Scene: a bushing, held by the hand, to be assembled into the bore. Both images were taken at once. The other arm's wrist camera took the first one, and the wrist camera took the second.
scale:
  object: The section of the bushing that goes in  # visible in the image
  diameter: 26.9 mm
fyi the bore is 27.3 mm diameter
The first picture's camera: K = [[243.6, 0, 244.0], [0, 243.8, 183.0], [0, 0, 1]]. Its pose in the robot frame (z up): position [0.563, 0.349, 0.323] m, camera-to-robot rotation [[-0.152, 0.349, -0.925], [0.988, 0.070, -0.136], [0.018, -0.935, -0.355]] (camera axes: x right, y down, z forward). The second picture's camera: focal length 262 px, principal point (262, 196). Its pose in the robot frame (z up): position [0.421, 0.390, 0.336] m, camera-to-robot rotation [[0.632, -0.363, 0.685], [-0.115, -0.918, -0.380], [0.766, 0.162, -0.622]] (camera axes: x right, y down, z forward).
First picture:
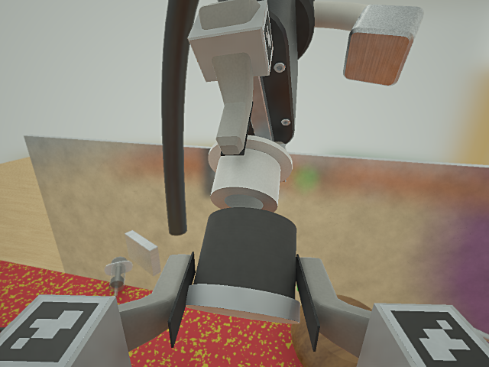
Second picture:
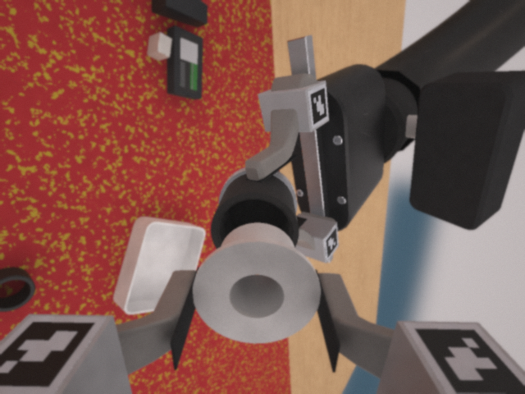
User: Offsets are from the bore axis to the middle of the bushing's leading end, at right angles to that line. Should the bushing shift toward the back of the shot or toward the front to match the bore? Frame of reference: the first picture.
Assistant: Toward the back
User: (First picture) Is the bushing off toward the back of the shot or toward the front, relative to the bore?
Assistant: Toward the front
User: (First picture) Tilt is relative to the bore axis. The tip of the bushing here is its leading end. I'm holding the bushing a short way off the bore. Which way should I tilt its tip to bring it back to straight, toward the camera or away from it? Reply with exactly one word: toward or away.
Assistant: toward
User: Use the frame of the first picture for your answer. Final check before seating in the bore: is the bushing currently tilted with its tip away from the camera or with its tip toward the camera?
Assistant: It is tilted with its tip 2° away from the camera.
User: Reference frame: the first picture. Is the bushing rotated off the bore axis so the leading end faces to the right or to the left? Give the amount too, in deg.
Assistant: left, 1°
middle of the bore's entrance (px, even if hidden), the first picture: (251, 227)
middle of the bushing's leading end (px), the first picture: (243, 203)
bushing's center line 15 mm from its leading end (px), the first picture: (248, 171)
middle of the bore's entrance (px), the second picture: (254, 233)
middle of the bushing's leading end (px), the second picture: (257, 256)
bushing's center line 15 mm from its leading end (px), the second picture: (257, 285)
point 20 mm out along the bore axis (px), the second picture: (250, 266)
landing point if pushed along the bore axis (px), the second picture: (258, 242)
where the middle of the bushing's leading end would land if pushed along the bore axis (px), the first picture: (240, 225)
